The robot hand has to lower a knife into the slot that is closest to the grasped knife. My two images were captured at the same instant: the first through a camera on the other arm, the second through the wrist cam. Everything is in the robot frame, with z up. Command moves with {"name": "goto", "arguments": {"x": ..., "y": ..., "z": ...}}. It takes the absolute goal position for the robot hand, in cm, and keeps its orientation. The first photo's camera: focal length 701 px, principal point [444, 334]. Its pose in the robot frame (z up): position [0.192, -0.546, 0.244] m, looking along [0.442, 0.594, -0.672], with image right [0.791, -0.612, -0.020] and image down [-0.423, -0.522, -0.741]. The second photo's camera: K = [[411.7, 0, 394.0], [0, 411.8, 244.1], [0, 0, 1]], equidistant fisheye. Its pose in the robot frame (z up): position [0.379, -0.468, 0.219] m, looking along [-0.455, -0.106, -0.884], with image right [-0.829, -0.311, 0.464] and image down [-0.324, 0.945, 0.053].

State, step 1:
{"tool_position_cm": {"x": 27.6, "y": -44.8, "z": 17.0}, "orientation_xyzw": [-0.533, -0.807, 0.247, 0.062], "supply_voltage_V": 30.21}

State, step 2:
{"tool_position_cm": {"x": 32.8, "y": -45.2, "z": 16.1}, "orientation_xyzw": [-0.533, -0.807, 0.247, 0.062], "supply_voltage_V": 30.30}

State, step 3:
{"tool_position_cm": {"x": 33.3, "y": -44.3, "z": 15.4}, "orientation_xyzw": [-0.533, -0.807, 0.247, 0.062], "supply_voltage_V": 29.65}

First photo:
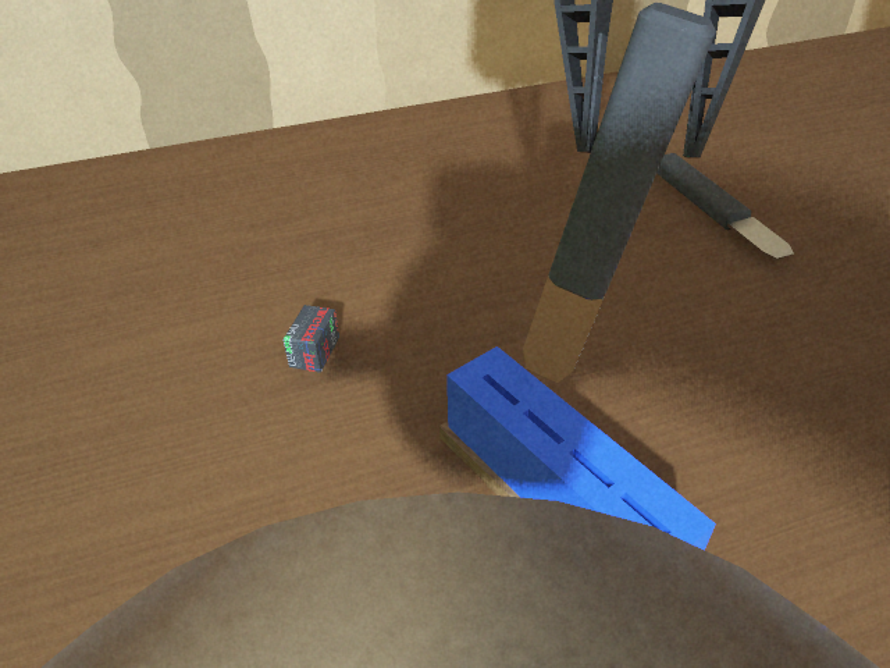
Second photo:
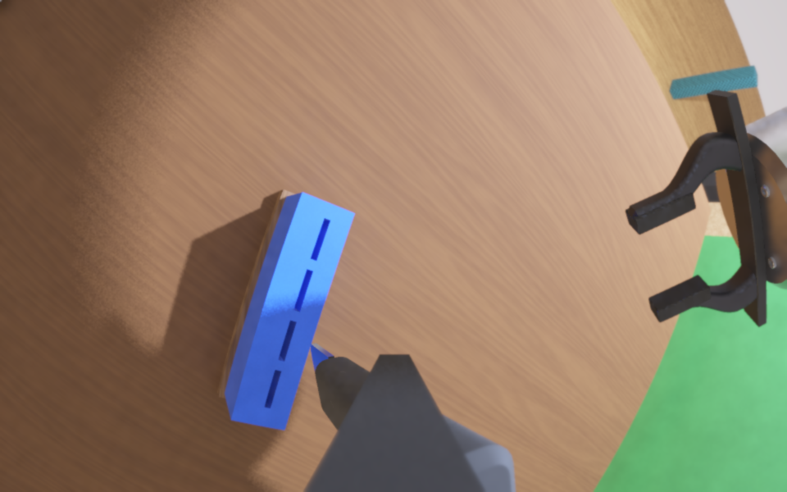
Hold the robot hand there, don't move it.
{"name": "goto", "arguments": {"x": 33.3, "y": -44.3, "z": 15.4}}
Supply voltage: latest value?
29.65 V
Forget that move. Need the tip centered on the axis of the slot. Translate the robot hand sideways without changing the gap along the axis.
{"name": "goto", "arguments": {"x": 33.7, "y": -44.3, "z": 15.4}}
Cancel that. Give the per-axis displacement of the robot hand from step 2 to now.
{"x": 0.5, "y": 0.9, "z": -0.7}
